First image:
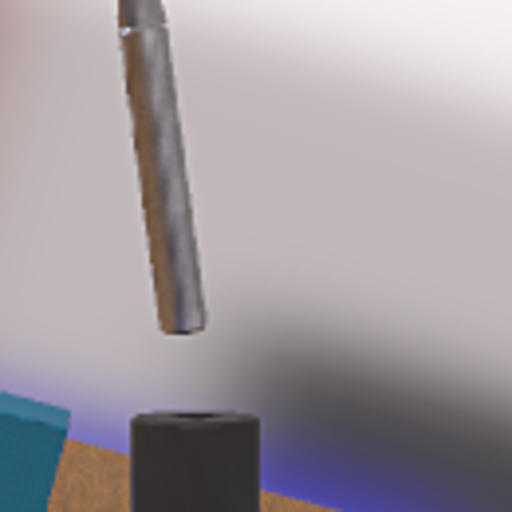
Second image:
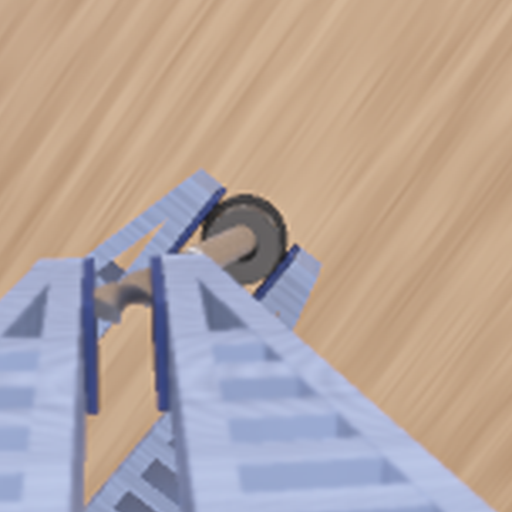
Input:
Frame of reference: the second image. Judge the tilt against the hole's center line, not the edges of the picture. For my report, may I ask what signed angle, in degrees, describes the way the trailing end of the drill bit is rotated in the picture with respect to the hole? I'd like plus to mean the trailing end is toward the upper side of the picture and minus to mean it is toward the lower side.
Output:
-3°

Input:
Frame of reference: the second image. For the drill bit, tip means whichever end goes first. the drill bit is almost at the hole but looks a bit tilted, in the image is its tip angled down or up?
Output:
its tip is angled up.

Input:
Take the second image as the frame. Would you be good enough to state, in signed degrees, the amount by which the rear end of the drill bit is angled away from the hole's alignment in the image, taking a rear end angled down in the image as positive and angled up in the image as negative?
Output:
+3°

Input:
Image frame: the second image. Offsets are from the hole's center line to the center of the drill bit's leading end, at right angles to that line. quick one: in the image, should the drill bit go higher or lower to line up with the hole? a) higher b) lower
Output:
b

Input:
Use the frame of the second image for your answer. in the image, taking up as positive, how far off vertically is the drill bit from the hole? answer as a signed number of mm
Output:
+2 mm

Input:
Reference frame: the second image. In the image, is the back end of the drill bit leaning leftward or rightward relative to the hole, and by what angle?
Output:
Leftward, 12°

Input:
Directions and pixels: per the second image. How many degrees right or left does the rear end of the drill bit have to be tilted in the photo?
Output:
12° right.

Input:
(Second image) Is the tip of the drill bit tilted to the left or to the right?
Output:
The tip is tilted to the right.
